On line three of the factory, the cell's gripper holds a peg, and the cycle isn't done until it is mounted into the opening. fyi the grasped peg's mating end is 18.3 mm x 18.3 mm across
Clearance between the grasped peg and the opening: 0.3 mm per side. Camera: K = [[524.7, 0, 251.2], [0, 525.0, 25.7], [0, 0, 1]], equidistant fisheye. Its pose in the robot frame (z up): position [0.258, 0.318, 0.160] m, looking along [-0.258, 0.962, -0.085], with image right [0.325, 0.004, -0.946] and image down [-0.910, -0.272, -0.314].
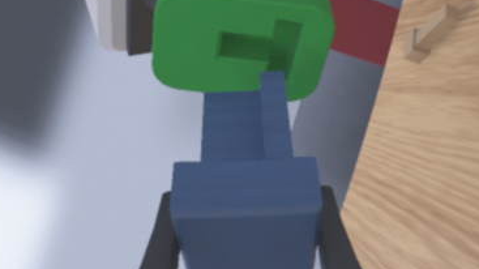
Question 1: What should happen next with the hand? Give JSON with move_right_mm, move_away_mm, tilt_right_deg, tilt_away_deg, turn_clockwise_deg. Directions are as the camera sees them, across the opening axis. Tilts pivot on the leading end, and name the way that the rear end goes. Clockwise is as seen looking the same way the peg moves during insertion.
{"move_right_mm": 3.5, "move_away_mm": -4.2, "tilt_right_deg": -2, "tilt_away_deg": 1, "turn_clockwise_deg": 11}
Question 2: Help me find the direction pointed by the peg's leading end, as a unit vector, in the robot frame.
[0.32, 0.93, 0.15]
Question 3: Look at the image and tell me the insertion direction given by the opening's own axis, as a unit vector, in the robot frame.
[0.34, 0.93, 0.12]
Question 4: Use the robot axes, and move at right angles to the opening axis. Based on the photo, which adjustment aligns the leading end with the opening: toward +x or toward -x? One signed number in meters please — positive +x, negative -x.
0.005
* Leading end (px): [244, 102]
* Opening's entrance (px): [258, 51]
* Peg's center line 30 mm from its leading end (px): [247, 209]
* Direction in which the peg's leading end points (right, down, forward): [-0.03, -0.59, 0.80]
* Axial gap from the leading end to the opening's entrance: 0.014 m
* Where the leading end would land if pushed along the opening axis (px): [244, 63]
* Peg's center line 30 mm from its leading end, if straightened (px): [243, 210]
